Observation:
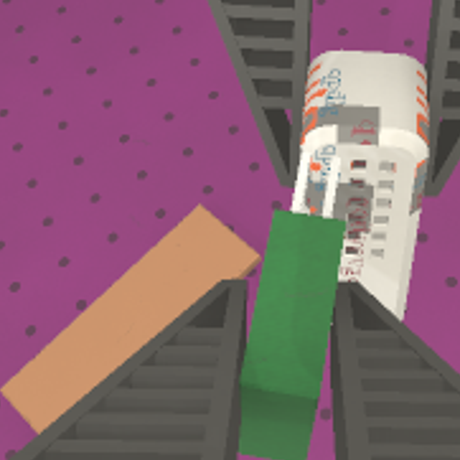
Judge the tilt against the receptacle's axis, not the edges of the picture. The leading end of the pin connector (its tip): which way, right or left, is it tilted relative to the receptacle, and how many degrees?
Right, 5.0°

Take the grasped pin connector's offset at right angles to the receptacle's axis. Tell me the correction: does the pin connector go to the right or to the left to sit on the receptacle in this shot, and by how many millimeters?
To the right, 6.8 millimeters

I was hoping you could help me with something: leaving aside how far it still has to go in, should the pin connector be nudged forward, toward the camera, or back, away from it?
back

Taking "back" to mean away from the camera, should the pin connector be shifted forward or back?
back

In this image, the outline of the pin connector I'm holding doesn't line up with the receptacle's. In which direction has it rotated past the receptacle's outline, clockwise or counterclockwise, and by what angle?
Clockwise, 3.4°.

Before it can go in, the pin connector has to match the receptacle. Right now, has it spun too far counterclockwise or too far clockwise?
clockwise

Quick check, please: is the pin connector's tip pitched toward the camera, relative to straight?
Yes
